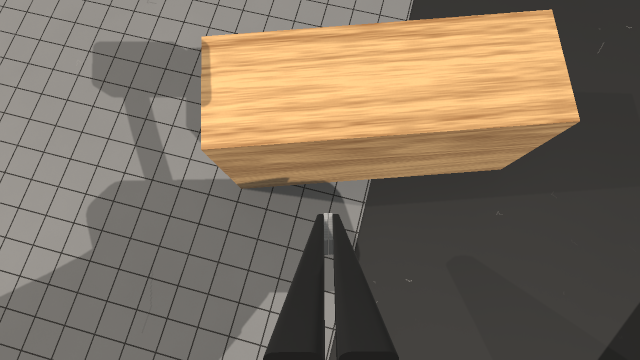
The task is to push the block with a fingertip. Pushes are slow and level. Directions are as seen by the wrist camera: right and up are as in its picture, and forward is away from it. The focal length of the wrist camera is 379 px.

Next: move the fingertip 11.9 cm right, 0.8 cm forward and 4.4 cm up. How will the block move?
It slides along with almost no turn.
